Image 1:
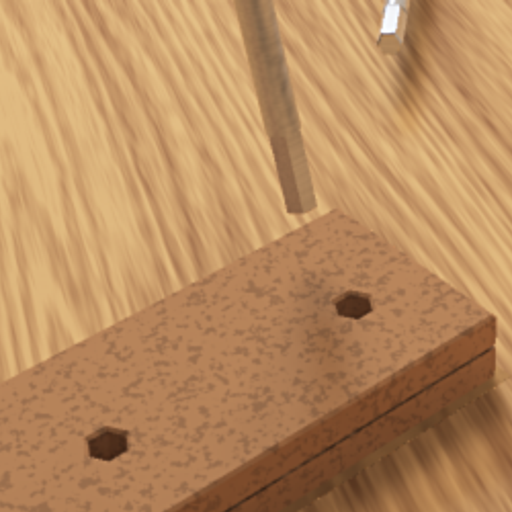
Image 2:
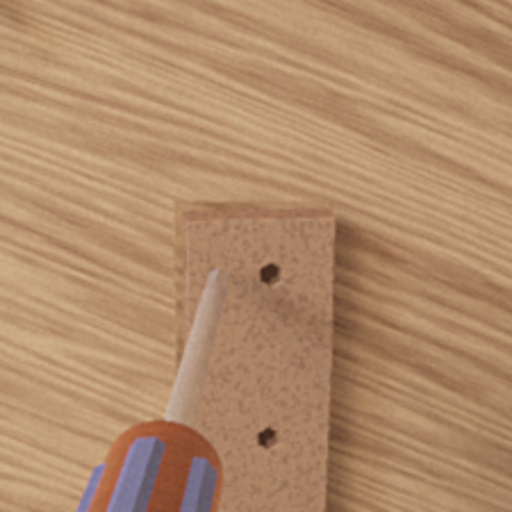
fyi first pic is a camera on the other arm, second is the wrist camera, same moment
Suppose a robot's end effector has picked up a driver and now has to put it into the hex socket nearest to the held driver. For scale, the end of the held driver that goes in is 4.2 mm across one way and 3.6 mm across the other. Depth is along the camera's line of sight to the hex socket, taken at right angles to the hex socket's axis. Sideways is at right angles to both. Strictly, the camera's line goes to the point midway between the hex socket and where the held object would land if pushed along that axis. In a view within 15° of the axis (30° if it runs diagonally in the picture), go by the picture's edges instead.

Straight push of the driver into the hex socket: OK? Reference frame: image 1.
Not yet. Tilt the driver's tail end 7 degrees right and 8 degrees toward the camera, pivoting on its tip. Move the driver 5.2 mm right and 9.8 mm toward the camera. Then push it straight in.
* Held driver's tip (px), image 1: [301, 207]
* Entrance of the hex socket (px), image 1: [353, 304]
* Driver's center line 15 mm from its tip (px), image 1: [273, 87]
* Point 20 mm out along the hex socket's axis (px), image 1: [344, 158]
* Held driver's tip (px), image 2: [219, 277]
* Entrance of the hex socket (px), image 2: [271, 275]
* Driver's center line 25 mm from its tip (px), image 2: [207, 319]
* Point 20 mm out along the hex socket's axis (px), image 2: [288, 303]
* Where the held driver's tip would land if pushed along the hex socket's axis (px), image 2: [215, 268]
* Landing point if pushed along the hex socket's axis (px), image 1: [306, 256]
